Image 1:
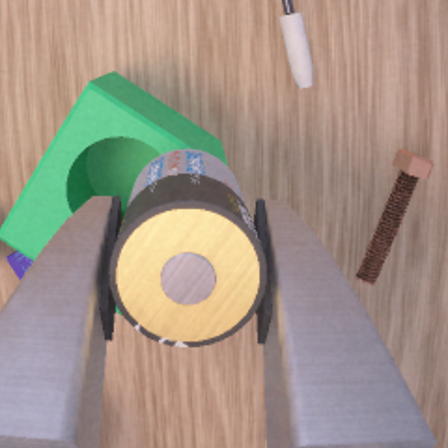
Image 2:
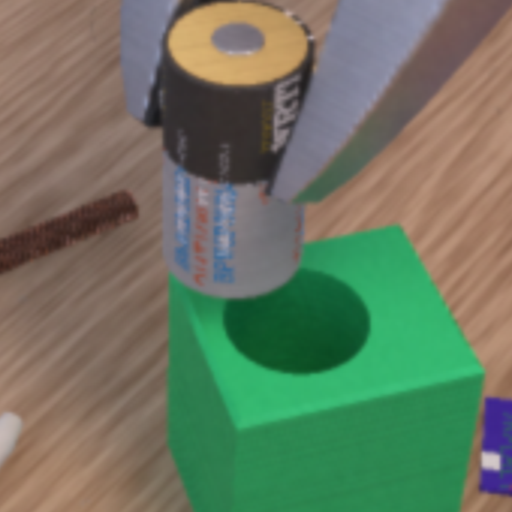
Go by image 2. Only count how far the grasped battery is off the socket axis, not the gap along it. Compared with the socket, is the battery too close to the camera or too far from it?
Too far

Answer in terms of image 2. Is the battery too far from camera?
Yes

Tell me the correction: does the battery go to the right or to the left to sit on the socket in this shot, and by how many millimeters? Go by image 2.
To the right, 16 millimeters

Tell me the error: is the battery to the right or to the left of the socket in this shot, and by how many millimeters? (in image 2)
To the left, 16 millimeters
